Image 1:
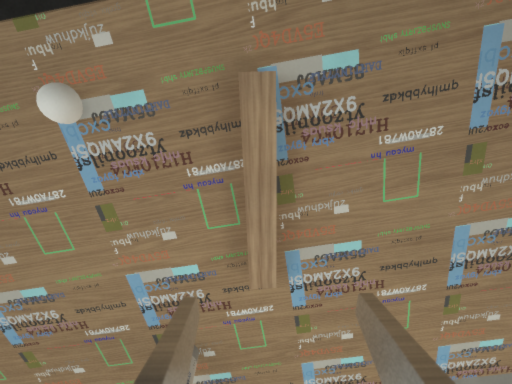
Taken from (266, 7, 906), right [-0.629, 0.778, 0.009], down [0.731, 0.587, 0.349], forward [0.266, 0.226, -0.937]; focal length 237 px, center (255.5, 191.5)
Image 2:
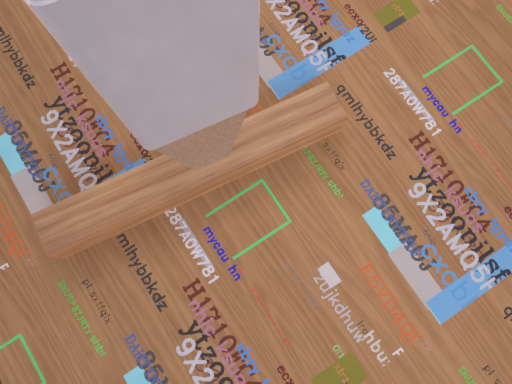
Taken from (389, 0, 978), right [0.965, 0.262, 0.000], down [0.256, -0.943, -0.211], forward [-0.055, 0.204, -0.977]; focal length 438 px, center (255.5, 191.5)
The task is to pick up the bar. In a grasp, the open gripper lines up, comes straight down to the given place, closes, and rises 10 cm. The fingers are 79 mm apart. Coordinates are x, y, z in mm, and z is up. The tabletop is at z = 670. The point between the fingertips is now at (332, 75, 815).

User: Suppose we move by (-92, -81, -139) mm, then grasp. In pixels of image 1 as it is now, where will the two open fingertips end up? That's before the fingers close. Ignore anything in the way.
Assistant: (215, 68) and (306, 67)

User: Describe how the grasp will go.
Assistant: It's held firmly, and lifts cleanly.

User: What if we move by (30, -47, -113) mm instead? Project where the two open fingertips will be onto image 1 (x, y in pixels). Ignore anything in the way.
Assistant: (164, 205) and (249, 203)

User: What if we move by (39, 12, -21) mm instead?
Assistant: (187, 325) and (311, 323)
